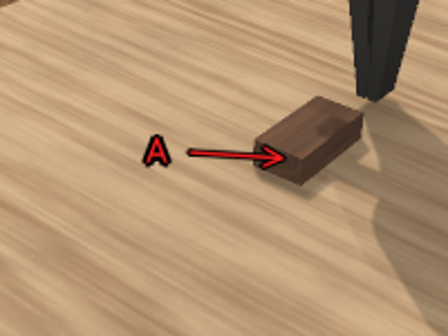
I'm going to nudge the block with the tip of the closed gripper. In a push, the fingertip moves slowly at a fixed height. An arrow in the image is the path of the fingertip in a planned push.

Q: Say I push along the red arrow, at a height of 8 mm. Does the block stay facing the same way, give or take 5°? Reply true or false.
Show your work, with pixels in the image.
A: The push goes from (190, 152) to (281, 158).
In the image, it goes mostly right.
The center of mass is at (309, 138).
The push's line passes below the center of mass.
Pushing right, below the center of mass, turns it counterclockwise.
Answer: false
